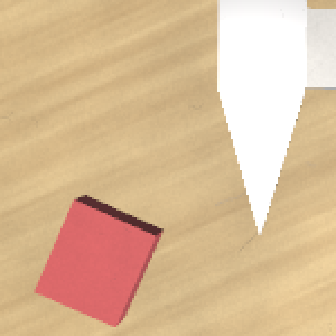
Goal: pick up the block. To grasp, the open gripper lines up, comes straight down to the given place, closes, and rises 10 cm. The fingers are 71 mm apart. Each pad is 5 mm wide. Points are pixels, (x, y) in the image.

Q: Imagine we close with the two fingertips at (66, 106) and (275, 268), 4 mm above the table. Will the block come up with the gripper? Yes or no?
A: No
